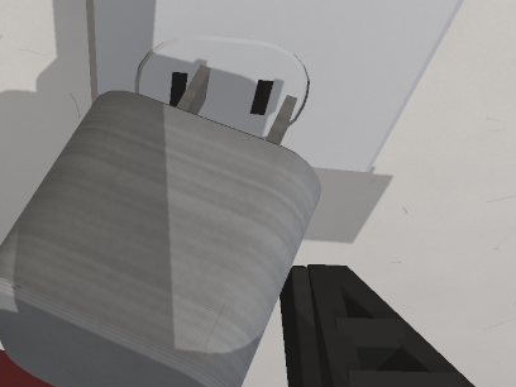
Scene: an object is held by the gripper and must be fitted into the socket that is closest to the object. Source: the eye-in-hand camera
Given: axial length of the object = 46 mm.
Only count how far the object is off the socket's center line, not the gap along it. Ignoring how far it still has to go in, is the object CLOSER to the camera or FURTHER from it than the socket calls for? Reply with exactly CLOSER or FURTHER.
CLOSER

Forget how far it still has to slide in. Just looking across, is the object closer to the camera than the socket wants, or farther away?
closer

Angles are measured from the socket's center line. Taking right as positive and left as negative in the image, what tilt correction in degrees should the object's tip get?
-19°

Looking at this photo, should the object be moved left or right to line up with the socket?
It should be moved left.
